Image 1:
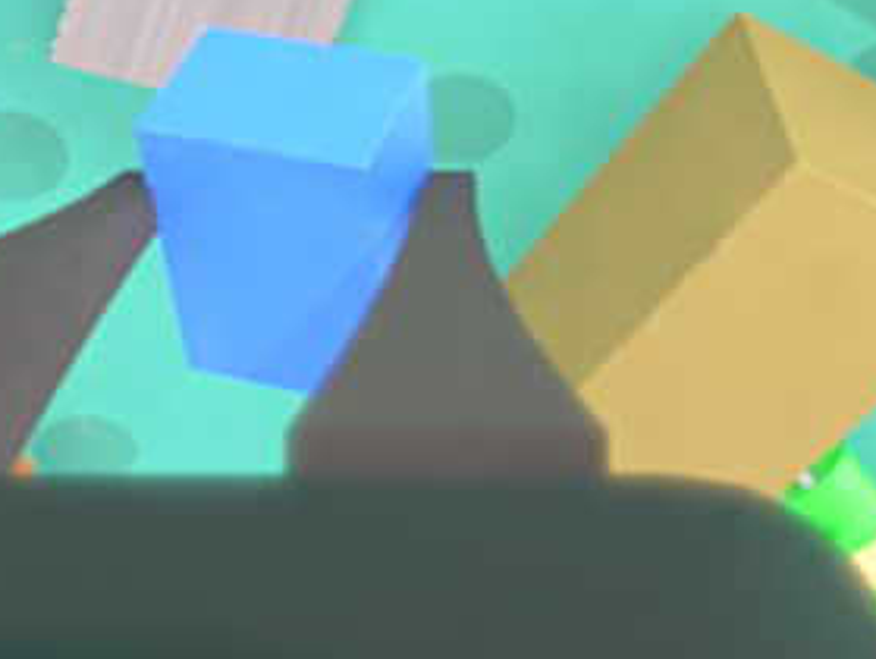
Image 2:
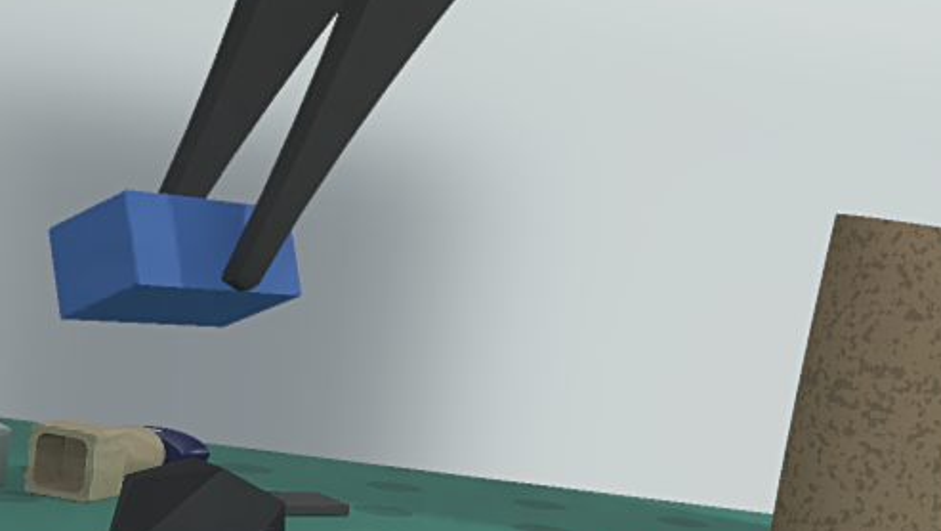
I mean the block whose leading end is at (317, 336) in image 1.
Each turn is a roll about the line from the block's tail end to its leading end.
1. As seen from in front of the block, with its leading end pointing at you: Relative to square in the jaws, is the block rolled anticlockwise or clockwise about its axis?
Anticlockwise
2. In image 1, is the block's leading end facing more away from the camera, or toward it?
Away
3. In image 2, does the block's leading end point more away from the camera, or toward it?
Toward
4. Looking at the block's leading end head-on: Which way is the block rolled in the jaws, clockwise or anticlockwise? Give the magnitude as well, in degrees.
16 degrees anticlockwise
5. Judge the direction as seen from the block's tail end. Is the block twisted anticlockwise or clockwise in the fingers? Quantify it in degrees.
16 degrees clockwise
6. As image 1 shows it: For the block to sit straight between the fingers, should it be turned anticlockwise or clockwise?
Anticlockwise
